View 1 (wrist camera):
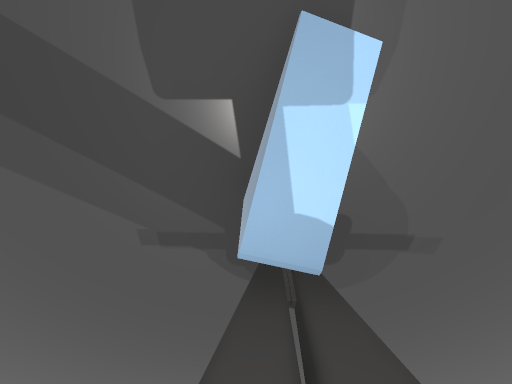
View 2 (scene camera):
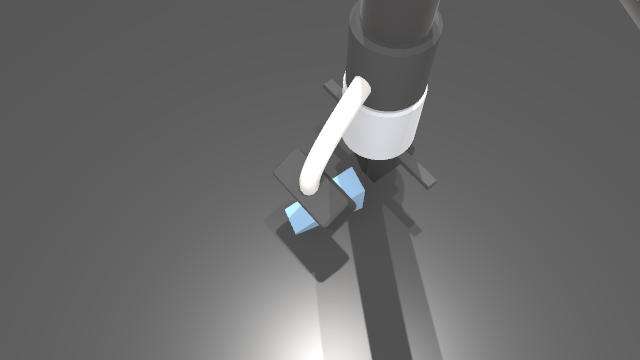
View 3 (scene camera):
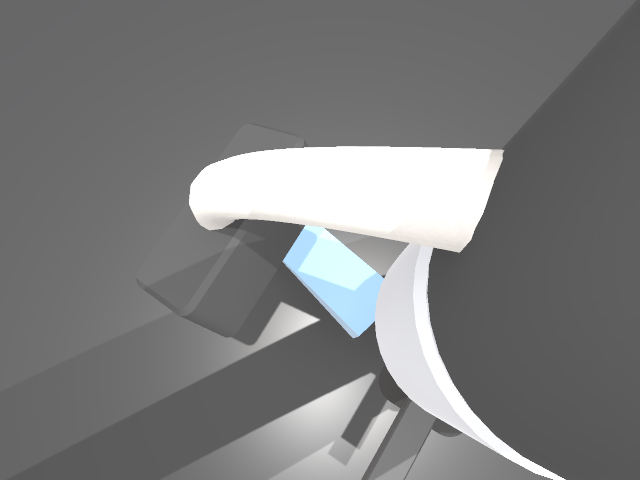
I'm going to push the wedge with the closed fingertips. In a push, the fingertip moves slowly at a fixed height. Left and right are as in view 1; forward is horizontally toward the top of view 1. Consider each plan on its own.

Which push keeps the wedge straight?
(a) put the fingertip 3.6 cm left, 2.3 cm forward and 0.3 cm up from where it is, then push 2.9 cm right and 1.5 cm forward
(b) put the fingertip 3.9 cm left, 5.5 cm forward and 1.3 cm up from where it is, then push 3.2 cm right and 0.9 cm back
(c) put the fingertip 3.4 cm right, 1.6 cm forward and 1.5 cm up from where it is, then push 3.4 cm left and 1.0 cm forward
(b)

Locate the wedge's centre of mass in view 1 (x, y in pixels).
(295, 168)

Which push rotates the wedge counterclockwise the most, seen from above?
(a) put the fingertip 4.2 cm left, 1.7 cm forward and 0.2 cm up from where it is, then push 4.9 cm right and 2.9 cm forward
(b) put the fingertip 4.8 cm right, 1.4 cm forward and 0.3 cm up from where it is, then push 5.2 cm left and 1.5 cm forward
(a)

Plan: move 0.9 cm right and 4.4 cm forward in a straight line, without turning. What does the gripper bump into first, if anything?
The wedge

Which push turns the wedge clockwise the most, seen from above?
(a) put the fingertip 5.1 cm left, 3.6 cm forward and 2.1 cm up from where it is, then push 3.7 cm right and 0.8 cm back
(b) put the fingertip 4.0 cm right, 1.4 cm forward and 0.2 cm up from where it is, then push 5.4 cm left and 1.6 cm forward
(b)

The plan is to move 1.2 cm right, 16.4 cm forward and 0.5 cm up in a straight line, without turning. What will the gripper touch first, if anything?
The wedge

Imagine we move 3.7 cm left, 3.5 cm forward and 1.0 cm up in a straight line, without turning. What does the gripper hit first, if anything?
The wedge
